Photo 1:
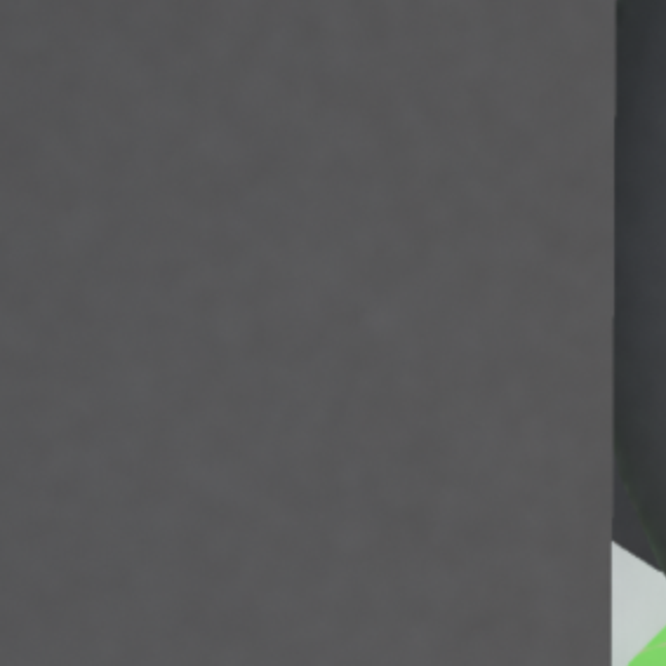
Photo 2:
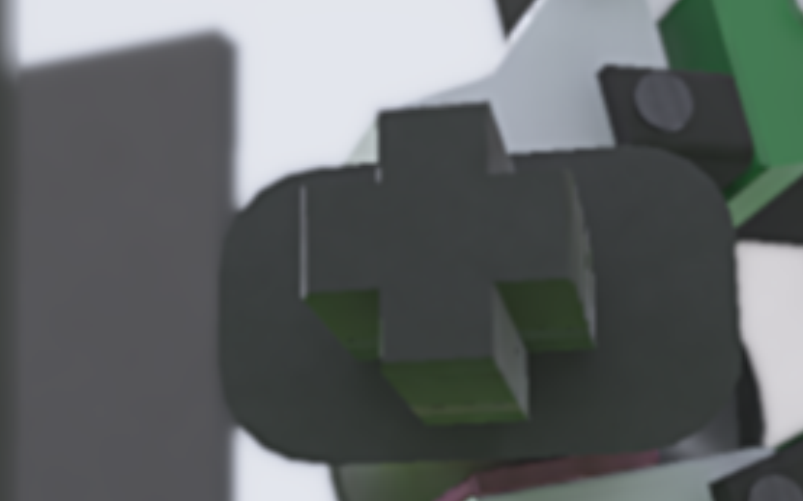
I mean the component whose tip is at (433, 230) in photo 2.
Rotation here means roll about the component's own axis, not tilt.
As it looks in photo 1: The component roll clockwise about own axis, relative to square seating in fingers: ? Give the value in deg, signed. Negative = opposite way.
-12
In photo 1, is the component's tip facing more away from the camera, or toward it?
away
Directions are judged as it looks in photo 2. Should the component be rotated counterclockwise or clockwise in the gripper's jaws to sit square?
counterclockwise
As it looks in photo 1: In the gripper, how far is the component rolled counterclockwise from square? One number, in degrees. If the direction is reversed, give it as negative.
12
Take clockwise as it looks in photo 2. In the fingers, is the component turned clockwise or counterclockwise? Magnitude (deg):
clockwise, 12°
